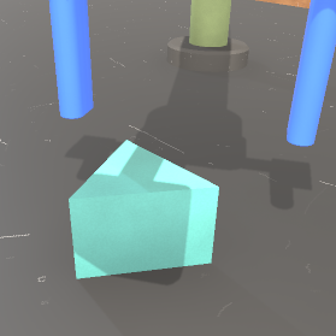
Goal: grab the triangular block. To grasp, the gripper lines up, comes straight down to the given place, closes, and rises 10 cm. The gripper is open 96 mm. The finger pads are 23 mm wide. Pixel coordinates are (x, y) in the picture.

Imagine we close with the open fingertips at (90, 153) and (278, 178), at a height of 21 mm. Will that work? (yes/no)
no
